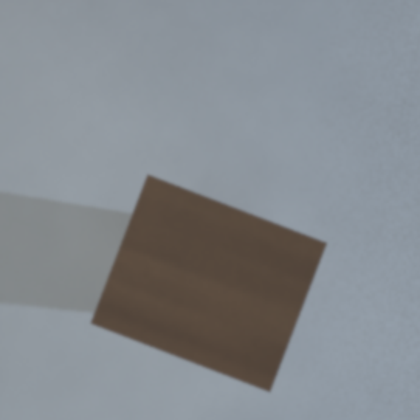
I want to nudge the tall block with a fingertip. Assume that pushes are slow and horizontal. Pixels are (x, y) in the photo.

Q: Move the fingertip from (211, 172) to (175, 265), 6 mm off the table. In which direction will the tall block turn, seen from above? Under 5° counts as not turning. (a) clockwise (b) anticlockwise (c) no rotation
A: b
